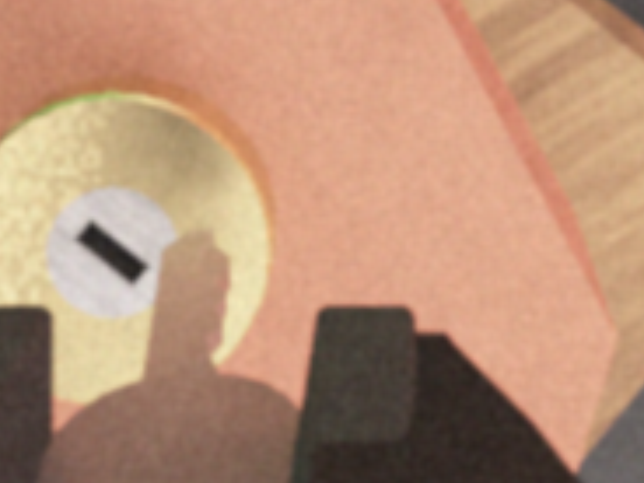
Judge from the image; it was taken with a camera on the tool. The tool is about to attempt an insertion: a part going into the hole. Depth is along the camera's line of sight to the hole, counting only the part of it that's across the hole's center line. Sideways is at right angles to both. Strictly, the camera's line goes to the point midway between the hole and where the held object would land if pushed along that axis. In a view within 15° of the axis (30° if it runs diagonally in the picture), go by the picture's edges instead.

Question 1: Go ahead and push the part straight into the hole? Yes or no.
No. Swing the part's back end 6° left, pivoting on its tip. Twist it 39° clockwise, as seen from its back end. Shift the part 7.5 mm left and 7.3 mm to the far side. Then guide it straight in.
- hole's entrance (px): (112, 252)
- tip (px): (202, 238)
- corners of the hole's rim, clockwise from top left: (90, 218), (150, 265), (133, 286), (73, 239)
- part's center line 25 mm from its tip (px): (183, 424)
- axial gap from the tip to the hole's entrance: 5.9 mm
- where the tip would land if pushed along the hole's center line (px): (211, 210)
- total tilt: 7°
